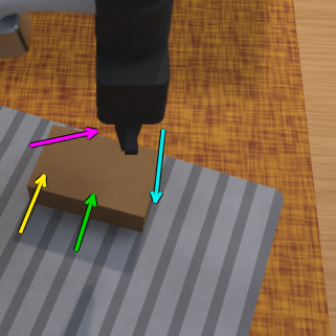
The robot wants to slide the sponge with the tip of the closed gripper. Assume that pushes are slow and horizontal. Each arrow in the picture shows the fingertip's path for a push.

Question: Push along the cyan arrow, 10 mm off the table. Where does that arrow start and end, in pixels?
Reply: From (163, 130) to (155, 201)

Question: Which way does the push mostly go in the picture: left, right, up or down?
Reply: down

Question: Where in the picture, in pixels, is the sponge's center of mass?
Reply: (96, 177)

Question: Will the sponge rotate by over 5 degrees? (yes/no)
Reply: yes
